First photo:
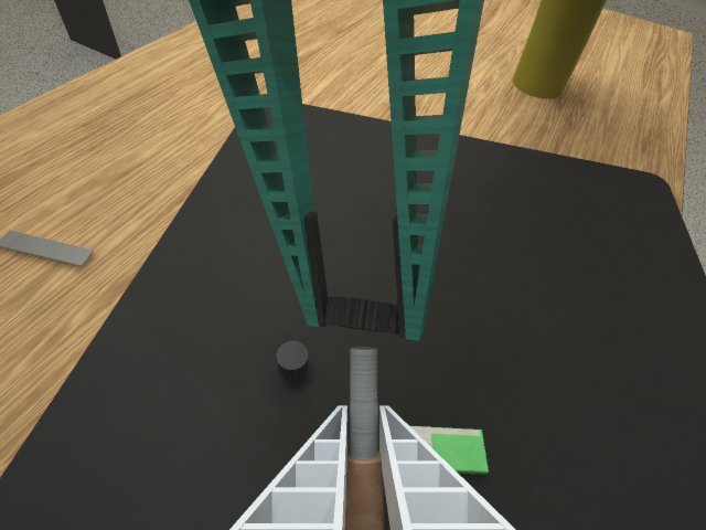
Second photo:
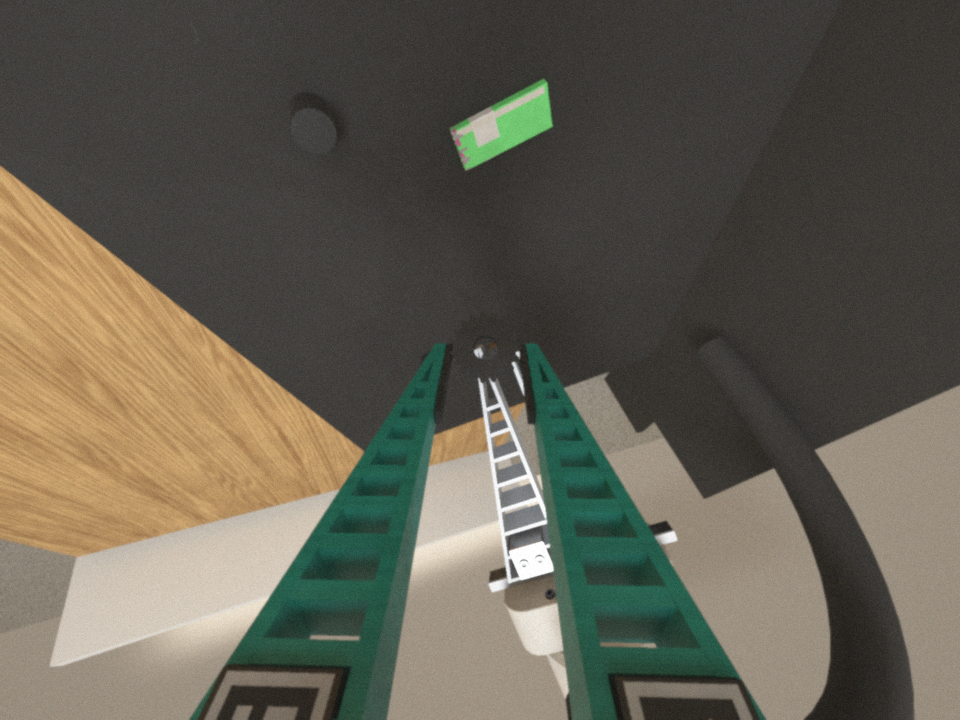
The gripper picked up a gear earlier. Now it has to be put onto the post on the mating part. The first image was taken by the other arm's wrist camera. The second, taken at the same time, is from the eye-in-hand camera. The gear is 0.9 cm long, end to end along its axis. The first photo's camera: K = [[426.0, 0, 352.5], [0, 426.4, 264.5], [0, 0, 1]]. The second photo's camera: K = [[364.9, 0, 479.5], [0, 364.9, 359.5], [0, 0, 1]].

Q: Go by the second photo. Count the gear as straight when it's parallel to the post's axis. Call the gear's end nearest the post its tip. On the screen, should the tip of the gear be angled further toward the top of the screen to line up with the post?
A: Yes
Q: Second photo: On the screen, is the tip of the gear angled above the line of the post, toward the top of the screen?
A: No
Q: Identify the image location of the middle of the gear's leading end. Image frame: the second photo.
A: (485, 349)
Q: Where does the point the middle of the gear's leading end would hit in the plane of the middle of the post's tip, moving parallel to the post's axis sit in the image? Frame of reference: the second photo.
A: (487, 348)
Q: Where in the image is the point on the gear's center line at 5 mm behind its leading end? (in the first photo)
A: (365, 313)
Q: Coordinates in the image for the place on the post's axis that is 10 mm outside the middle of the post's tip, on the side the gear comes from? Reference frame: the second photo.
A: (489, 362)
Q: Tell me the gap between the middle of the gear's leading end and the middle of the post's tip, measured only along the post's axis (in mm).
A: 5.5
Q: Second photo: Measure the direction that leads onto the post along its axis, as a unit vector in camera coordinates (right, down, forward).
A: [0.13, -0.09, 0.99]
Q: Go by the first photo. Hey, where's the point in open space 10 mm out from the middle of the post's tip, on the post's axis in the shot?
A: (363, 315)
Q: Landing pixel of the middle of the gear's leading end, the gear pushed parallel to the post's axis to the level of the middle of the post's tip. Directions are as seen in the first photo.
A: (363, 346)
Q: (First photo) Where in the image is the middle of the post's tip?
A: (363, 348)
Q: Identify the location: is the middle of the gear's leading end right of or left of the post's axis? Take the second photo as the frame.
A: left
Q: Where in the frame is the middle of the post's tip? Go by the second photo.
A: (491, 359)
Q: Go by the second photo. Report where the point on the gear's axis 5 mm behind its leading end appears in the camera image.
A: (485, 348)
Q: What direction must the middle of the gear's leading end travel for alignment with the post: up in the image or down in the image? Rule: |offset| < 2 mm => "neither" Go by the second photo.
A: down
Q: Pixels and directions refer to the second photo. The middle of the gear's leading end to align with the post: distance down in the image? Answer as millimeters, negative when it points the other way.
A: 4.4
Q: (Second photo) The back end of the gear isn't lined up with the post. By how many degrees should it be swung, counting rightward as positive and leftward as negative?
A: -6°
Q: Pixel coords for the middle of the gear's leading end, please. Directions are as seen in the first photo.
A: (363, 329)
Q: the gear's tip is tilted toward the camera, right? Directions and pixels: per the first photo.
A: yes
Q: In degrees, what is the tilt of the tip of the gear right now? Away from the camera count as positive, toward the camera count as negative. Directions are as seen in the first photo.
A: -5°
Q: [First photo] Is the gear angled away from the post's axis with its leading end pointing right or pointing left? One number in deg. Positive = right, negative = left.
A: -8
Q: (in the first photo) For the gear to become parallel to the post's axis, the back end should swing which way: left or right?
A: left
